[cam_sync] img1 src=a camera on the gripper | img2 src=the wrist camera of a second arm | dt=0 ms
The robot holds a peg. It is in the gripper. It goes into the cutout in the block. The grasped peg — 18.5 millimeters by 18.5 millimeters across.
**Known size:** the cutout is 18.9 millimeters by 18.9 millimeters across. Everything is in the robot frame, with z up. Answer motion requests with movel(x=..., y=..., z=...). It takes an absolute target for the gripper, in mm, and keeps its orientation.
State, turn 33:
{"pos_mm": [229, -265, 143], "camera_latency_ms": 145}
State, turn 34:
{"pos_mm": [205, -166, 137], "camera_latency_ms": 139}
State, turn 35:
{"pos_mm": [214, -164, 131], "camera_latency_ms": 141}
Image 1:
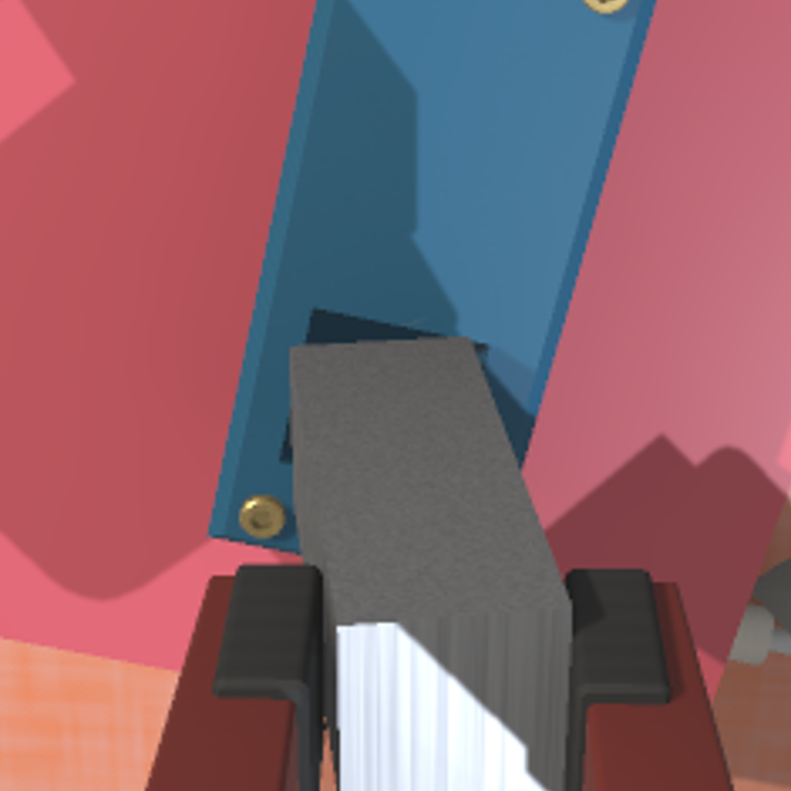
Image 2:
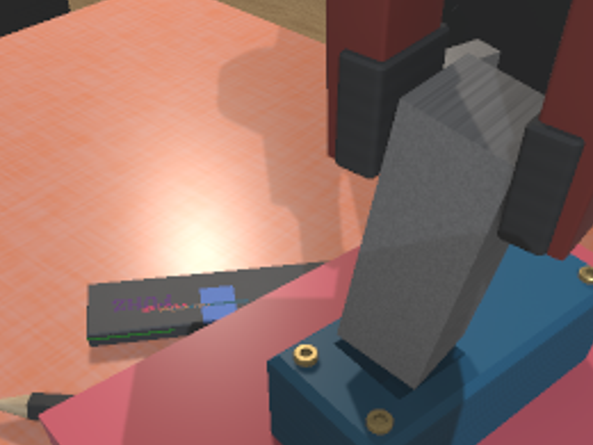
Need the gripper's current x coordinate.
214
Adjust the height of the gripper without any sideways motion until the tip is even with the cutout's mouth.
movel(x=214, y=-164, z=127)
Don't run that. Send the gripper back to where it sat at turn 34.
movel(x=205, y=-166, z=137)
